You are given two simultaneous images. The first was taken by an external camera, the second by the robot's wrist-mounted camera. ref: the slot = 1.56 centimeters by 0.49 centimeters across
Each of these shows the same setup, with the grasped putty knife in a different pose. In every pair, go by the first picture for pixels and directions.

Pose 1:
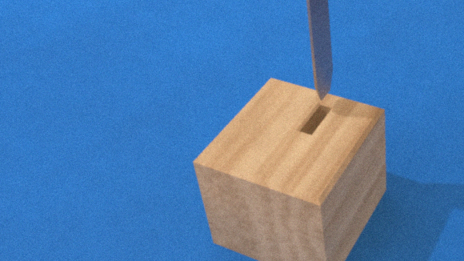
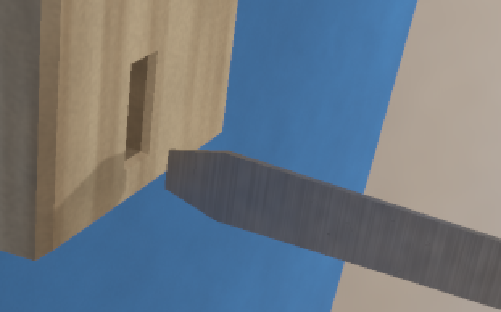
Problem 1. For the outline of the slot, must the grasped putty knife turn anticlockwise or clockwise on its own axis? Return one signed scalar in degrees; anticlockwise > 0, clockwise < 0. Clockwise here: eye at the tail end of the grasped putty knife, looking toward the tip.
0.5

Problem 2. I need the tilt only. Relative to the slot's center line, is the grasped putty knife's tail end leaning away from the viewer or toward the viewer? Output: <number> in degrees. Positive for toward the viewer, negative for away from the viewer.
0.0

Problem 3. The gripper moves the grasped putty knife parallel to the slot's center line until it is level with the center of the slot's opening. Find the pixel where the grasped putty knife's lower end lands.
(326, 104)

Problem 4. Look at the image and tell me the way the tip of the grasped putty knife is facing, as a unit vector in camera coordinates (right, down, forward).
[0.03, 0.81, 0.59]

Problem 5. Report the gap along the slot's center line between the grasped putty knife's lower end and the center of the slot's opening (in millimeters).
4.4 mm

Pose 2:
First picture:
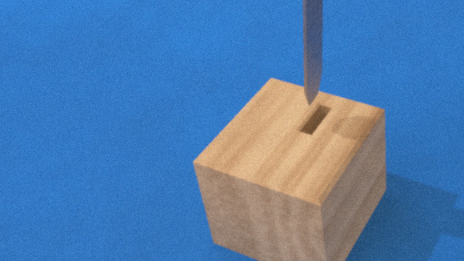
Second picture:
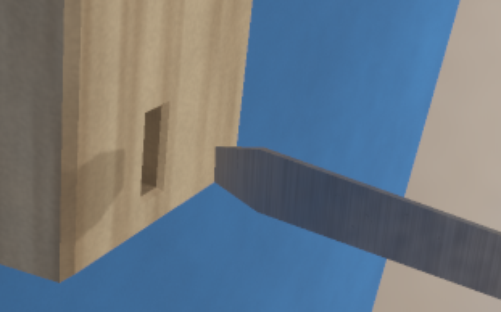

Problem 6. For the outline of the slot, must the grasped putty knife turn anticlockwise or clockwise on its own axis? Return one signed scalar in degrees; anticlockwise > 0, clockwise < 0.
-2.8

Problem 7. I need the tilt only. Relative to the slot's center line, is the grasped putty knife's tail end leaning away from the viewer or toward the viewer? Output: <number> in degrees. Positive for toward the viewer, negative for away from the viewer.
4.7

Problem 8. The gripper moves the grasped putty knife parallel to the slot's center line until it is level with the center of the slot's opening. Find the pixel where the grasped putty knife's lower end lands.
(315, 122)

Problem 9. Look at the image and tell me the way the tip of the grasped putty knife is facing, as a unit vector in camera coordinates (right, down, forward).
[-0.05, 0.76, 0.65]

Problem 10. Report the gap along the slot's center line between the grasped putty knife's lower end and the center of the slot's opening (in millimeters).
10.7 mm
